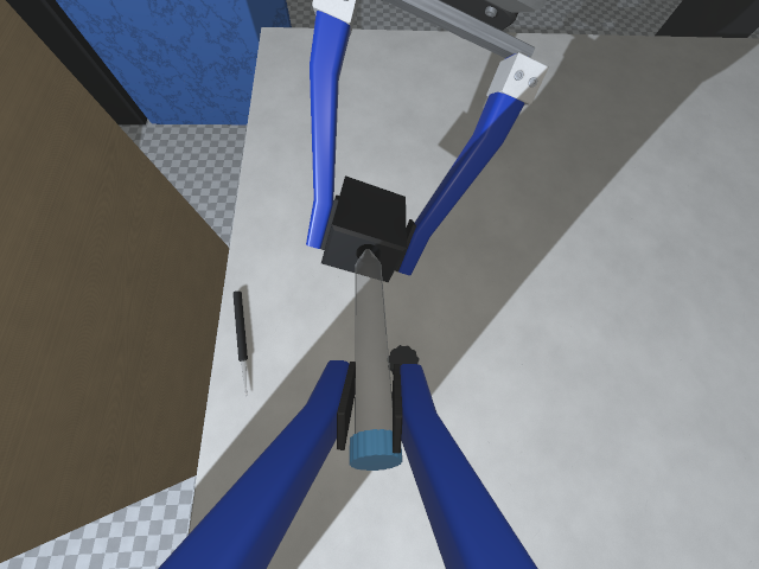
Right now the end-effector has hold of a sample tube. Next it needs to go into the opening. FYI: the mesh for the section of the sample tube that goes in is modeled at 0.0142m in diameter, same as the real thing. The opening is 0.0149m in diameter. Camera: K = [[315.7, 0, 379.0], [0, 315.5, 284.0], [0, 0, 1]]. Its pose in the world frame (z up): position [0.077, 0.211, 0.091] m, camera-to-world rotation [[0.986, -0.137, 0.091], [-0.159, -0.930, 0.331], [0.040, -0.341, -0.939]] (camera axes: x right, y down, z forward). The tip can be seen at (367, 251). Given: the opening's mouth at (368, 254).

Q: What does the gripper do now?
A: Tilt the sample tube's rear end 6° left, pivoting on its tip. Move the sample tube 1 mm right and 4 mm away from the camera. Then push it straight in.

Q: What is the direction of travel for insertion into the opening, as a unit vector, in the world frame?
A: [0.21, 0.88, -0.42]

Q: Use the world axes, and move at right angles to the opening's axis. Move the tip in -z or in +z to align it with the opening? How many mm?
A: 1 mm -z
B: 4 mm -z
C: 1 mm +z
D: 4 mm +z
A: B

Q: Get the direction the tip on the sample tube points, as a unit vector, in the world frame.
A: [0.11, 0.90, -0.41]

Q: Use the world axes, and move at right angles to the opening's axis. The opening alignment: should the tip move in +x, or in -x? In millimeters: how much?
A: 0 mm
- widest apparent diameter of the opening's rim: 25 px
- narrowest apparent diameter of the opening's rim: 19 px
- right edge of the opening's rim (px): (381, 255)
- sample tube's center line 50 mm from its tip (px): (370, 320)
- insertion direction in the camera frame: [0.05, -0.71, 0.70]
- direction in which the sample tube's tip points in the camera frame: [-0.05, -0.71, 0.70]
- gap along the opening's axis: 3 mm
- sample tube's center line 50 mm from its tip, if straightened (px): (359, 320)
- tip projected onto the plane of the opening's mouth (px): (367, 248)
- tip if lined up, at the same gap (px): (368, 256)
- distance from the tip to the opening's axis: 4 mm
